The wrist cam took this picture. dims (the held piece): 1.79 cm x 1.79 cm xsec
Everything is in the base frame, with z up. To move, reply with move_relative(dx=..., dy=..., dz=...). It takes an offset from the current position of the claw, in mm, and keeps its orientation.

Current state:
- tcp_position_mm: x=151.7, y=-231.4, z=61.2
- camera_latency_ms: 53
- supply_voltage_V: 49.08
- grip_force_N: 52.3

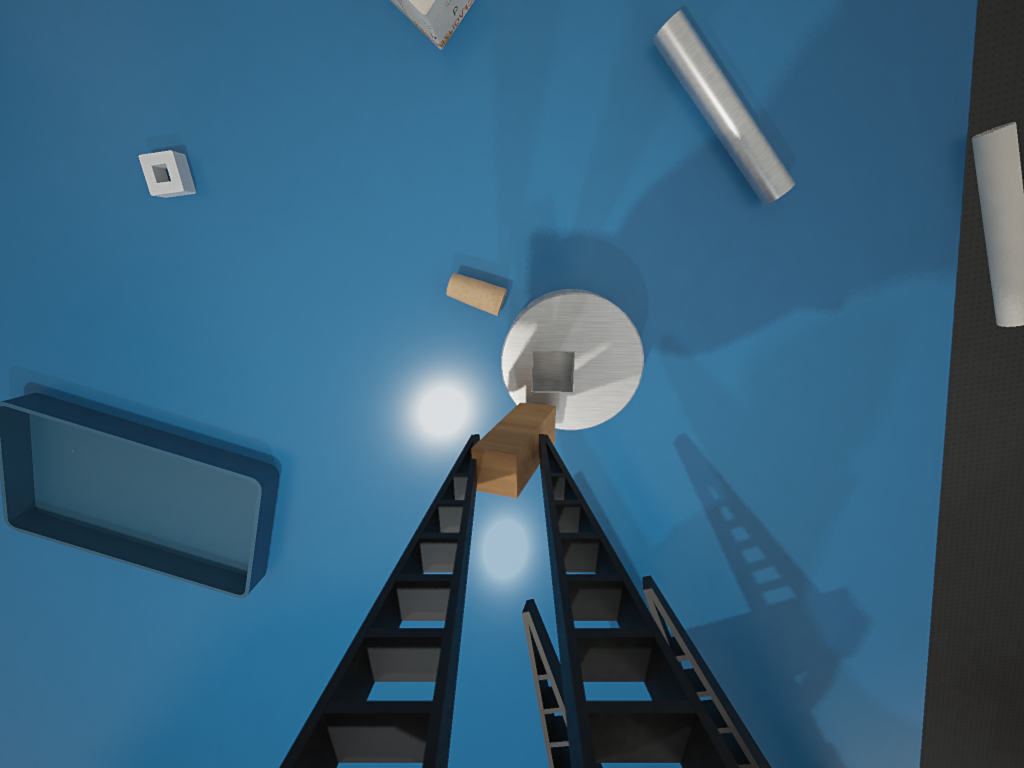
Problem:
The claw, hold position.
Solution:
move_relative(dx=0.0, dy=0.0, dz=0.0)
